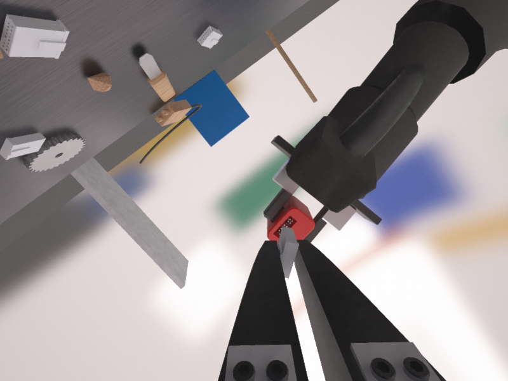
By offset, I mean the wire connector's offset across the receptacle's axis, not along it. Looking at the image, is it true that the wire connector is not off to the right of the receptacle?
Yes
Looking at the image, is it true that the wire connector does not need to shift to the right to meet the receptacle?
No
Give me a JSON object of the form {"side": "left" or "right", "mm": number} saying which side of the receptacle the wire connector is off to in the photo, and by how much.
{"side": "left", "mm": 2.0}
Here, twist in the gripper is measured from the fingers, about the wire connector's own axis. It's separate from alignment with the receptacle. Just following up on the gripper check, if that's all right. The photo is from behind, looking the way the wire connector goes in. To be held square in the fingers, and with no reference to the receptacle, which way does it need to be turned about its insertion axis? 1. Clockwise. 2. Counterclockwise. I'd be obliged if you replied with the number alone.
2
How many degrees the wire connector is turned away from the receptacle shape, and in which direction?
26° counterclockwise
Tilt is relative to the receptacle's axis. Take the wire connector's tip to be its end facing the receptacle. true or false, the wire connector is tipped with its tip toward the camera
false
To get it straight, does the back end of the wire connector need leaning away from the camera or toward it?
Away from the camera
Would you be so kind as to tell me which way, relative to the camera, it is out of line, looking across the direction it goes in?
Toward the camera
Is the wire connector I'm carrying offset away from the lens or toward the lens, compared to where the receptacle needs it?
It's offset toward the lens.
